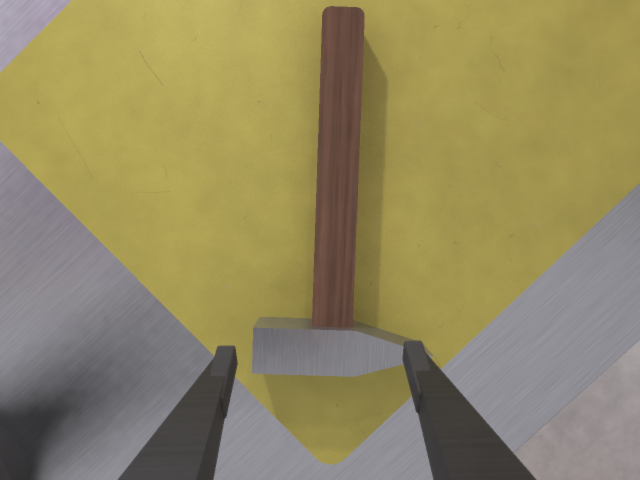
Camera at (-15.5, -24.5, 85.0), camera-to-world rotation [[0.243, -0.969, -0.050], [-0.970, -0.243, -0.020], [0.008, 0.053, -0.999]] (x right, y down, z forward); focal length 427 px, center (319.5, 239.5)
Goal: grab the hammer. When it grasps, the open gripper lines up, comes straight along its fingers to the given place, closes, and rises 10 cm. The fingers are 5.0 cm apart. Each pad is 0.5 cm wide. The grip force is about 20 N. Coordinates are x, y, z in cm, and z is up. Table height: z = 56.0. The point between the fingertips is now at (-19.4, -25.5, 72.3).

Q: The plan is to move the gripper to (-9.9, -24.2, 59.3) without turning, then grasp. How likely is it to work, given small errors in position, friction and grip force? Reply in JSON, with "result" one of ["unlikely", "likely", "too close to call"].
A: {"result": "unlikely"}

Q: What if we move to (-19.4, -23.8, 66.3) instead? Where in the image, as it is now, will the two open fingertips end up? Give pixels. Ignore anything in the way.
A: (223, 300) and (336, 297)

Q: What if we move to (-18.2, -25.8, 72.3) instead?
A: (253, 317) and (420, 313)

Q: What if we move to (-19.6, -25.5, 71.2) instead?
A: (241, 351) and (394, 347)

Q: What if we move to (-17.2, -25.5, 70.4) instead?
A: (262, 275) and (407, 271)

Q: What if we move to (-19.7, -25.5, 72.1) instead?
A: (236, 361) and (398, 356)

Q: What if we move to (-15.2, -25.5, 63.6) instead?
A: (288, 218) and (388, 216)

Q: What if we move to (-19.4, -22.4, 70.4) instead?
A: (159, 314) and (303, 311)
